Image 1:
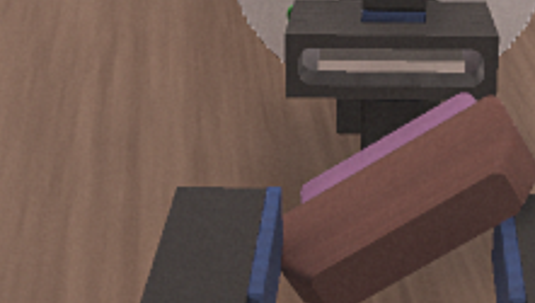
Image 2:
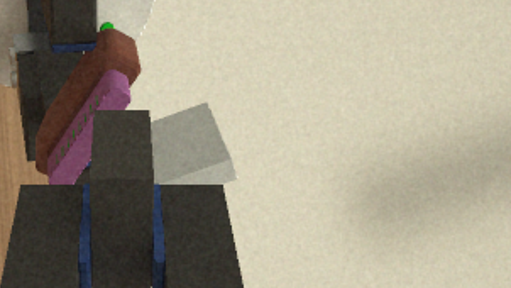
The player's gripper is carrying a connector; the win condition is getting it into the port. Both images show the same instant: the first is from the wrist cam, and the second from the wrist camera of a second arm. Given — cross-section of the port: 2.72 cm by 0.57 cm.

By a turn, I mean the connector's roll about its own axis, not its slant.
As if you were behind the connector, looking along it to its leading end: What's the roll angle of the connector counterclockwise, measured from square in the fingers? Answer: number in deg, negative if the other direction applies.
+31.3
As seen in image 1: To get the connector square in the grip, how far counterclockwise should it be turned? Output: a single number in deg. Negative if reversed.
-31.3
